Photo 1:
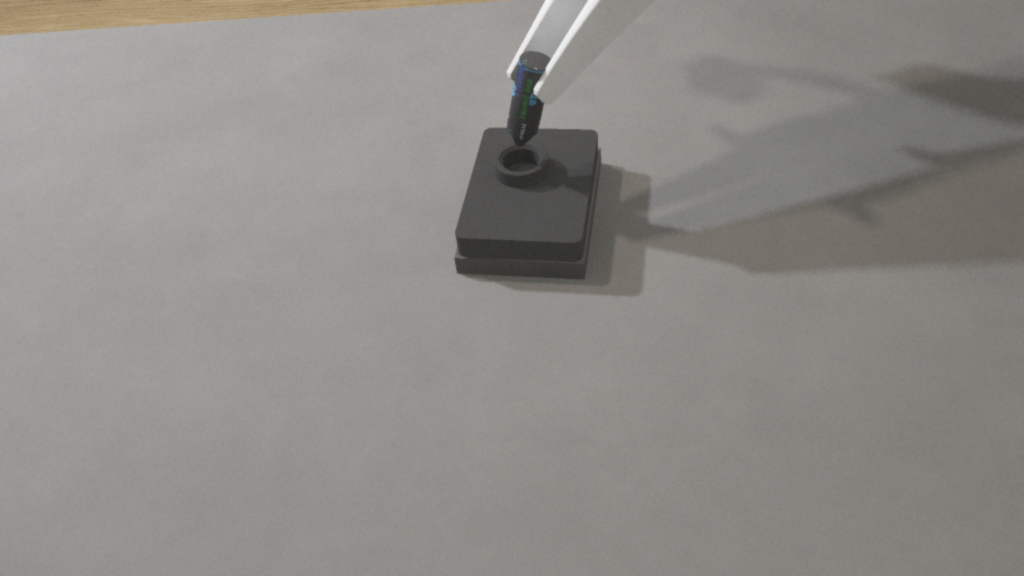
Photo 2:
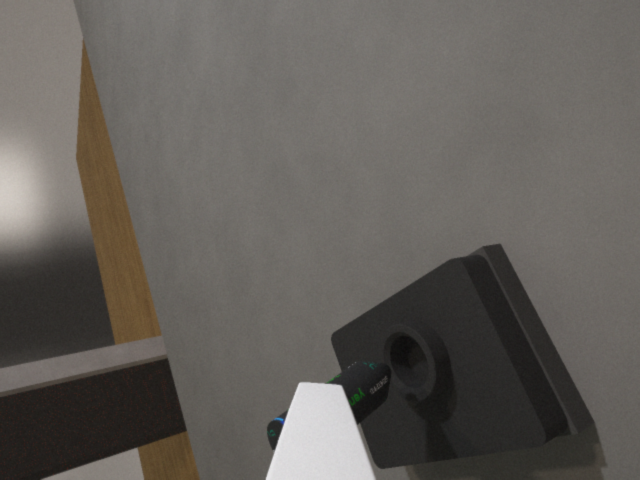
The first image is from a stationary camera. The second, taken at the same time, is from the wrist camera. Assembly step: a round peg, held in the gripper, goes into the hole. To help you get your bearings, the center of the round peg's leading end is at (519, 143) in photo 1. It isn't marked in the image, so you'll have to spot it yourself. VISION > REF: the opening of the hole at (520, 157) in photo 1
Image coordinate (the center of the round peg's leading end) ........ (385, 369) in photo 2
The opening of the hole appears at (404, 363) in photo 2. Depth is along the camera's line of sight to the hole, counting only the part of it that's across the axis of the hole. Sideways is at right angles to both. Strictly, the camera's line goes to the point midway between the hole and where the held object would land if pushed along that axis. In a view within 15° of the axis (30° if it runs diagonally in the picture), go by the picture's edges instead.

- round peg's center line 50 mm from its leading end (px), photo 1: (534, 65)
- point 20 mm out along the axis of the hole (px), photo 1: (518, 128)
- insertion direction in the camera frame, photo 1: [0.09, 0.70, 0.71]
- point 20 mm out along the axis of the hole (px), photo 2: (367, 375)
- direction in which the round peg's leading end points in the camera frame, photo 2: [0.70, -0.27, 0.66]
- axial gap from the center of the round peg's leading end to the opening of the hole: 10.5 mm
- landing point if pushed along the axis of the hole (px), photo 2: (404, 363)
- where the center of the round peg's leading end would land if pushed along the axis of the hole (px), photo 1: (520, 158)

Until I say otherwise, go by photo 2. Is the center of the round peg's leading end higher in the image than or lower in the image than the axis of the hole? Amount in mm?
lower, 0.1 mm

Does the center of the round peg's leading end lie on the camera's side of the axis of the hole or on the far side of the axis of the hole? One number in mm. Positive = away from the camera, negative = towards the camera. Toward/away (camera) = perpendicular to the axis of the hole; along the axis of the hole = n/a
0.3

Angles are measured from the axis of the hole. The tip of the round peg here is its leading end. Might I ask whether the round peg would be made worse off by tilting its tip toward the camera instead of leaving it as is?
No

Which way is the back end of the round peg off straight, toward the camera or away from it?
Toward the camera, by 3°.

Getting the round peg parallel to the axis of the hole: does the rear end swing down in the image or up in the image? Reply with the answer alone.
up
